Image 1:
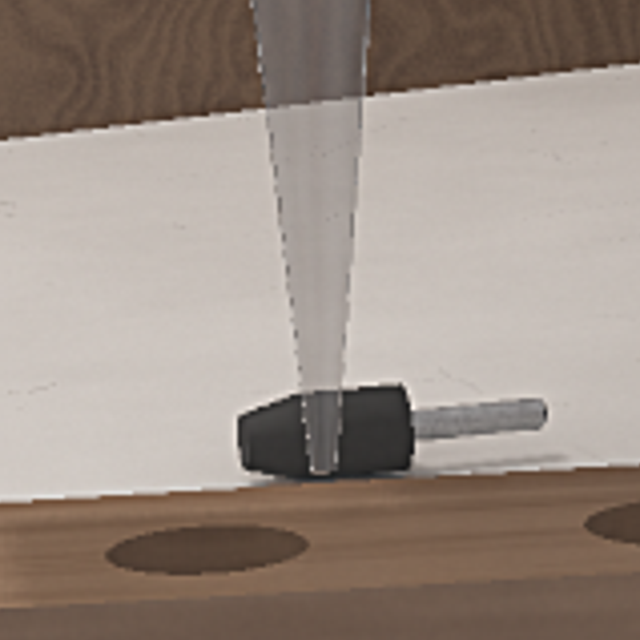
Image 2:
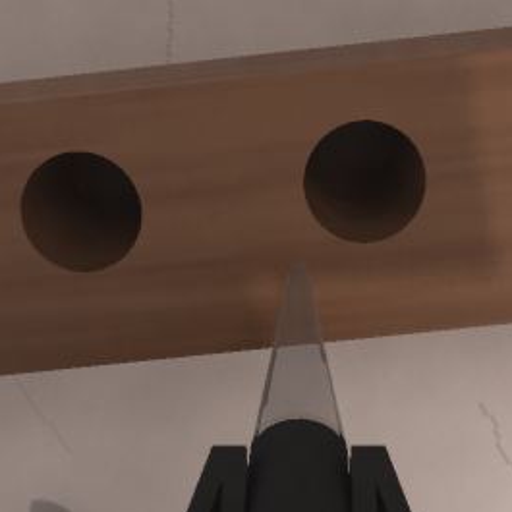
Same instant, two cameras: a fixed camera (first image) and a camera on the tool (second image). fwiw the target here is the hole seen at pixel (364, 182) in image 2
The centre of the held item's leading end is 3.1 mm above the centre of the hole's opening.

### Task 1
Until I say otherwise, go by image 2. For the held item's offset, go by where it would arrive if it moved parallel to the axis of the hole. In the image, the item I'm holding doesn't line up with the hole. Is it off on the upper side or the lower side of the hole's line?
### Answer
lower
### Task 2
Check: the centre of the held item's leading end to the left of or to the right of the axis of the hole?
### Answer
Left
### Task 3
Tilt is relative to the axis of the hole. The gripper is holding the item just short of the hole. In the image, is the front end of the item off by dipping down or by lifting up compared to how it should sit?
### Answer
up
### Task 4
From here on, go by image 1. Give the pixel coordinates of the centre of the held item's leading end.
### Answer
x=323, y=471
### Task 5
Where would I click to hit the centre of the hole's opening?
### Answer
x=206, y=549
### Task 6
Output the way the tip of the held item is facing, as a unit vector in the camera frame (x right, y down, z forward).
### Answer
[0.03, 1.00, 0.03]
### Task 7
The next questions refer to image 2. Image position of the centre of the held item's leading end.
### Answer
x=298, y=267
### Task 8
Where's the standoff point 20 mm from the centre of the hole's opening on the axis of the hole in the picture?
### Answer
x=374, y=214
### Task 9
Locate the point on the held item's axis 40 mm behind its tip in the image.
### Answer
x=298, y=483
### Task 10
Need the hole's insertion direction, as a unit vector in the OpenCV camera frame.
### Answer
[0.00, -0.33, 0.95]
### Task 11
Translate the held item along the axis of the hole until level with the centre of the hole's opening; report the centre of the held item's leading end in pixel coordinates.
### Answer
x=298, y=261
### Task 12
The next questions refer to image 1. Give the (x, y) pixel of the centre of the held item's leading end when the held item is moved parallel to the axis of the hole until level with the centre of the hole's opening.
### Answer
x=325, y=514
